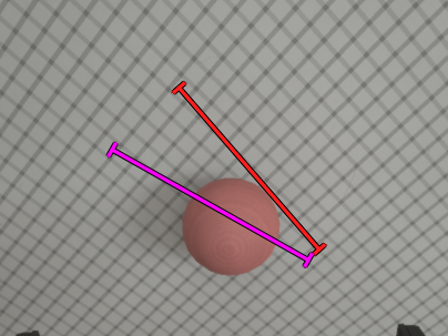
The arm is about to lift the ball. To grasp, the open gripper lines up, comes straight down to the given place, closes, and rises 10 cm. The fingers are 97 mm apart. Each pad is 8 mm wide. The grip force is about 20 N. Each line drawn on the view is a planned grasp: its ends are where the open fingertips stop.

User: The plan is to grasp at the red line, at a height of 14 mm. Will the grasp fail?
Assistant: Yes
